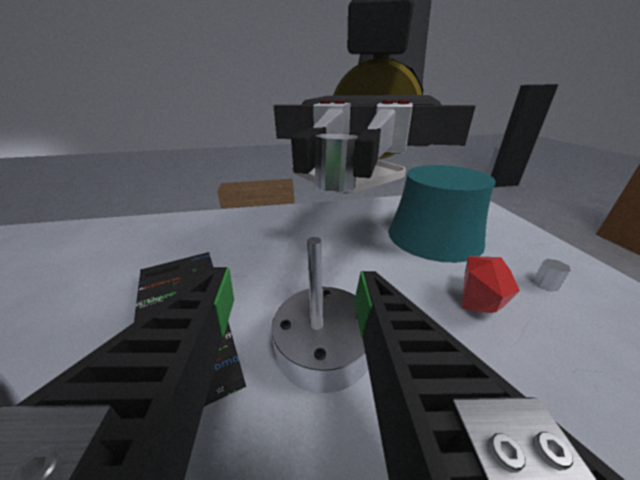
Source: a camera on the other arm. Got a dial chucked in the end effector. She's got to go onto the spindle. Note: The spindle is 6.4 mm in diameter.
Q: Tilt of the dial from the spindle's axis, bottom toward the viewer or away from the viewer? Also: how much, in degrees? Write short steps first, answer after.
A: If it were straight, the dial would be seen about 70° from end-on
It's seen about 73° from end-on
Its tail end leans 73 - 70 = 3° away from the viewer, so its bottom points toward the viewer
So: Toward, 3°
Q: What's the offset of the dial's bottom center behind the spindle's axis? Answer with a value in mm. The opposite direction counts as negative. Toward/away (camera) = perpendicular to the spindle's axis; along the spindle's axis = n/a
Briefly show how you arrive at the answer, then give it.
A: Bottom at [334, 186], spindle at [314, 240]
Gap along the axis ≈ 24.0 mm
Pushed straight on, it lands at [334, 239]
Its miss has a component of 1.2 px away from the viewer
Scale that way ≈ 1.2 px/mm
Offset = 1.2 / 1.2 = 1.0 mm
So: 1.0
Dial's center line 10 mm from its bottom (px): [336, 159]
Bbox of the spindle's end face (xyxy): [306, 236, 321, 244]
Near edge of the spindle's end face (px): [313, 244]
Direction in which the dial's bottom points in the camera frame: [-0.03, 0.88, 0.48]
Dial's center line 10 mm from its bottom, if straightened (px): [335, 160]
